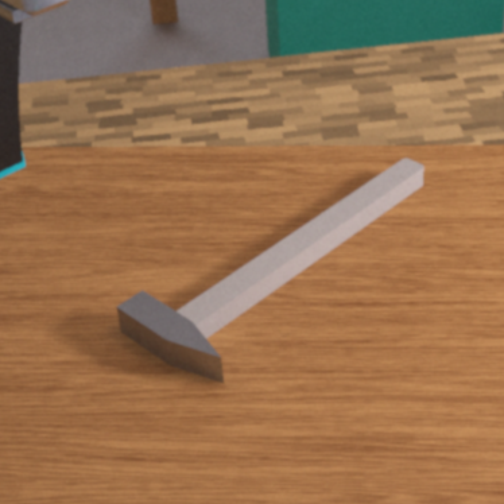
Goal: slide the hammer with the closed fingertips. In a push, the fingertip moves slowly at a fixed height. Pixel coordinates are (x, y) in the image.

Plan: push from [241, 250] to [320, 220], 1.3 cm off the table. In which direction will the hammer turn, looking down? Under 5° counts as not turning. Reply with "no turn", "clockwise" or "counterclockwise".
no turn
